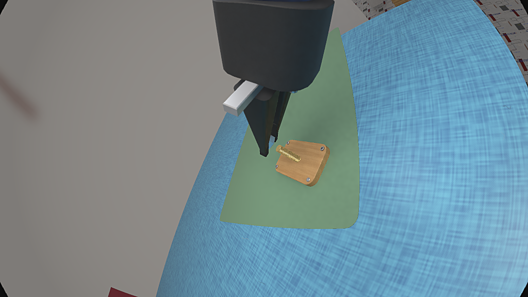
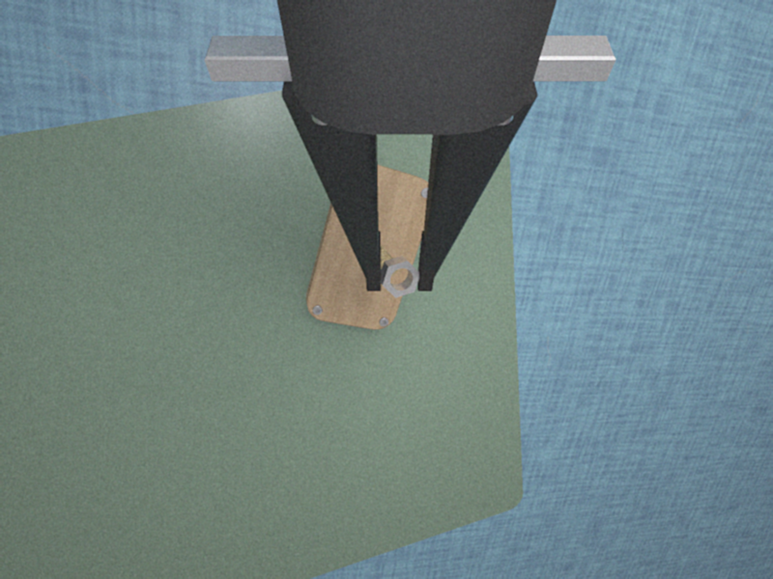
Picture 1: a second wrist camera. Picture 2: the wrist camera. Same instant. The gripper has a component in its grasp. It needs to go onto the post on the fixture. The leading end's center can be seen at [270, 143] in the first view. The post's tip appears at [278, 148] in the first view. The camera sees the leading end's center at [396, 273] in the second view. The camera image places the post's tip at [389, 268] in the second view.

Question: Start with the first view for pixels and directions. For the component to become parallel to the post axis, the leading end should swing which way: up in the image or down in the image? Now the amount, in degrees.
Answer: 0°
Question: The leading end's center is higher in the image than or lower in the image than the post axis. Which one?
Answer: Higher
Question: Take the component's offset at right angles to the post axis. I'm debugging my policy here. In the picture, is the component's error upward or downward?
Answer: Upward
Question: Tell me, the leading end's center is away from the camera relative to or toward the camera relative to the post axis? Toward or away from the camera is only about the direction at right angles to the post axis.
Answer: Toward
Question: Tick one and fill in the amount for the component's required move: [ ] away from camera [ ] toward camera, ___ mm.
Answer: Away from camera, 1.6 mm
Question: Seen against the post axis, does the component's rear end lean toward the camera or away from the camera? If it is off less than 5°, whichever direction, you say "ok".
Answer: ok
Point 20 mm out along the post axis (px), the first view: [262, 139]
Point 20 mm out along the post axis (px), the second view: [403, 286]
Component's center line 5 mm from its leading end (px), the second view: [400, 277]
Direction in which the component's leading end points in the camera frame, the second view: [-0.26, -0.36, 0.90]
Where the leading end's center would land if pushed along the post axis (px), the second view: [389, 264]
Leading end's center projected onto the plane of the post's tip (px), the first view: [279, 147]
